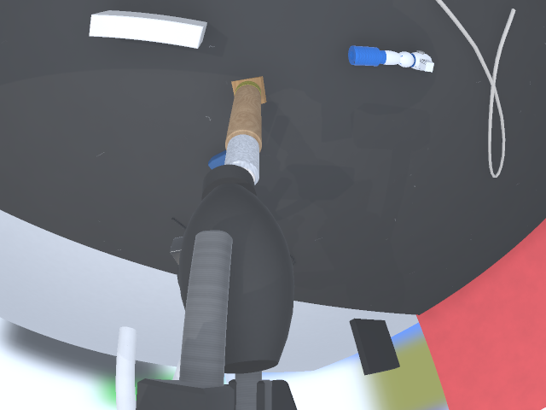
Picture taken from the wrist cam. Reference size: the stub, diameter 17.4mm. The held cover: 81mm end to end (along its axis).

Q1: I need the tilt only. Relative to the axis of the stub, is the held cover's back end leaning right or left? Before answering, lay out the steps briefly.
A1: Leading end at (228, 185)
50 mm back along its center line: (236, 279)
If it were straight, that would be at (218, 281)
The difference has a component of 17.5 px right
At about 2.92 px/mm, that's 17.5 / 2.92 = 6.0 mm
Its back end leans asin(6.0 / 50) = 7° that way, so its leading end points left
=> right
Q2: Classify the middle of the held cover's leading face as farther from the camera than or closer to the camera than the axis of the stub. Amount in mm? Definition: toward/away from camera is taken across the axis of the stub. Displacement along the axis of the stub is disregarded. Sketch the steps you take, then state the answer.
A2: Leading end at (228, 185), stub at (240, 178)
Gap along the axis ≈ 3.0 mm
Pushed straight on, it lands at (228, 181)
Its miss has a component of 3.8 px farther from the camera
Scale that way ≈ 1.63 px/mm
Offset = 3.8 / 1.63 = 2.3 mm
=> 2.3 mm farther
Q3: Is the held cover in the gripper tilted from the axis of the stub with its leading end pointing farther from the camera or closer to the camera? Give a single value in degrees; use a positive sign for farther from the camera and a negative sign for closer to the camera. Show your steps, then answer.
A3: If it were straight, the held cover would be seen about 41° from end-on
It's seen about 39° from end-on
Its back end leans 41 - 39 = 2° closer to the camera, so its leading end points farther from the camera
=> 2
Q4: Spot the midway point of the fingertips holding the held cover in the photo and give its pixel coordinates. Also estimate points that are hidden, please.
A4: (236, 268)
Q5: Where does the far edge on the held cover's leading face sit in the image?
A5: (227, 204)
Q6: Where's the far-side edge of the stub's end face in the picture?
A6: (239, 189)
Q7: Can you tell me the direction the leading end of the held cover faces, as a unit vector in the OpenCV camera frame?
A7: [-0.17, -0.69, 0.71]
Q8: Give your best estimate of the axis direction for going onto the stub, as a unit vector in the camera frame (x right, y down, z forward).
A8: [-0.04, -0.71, 0.70]
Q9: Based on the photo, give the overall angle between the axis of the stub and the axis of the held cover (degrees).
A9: 7
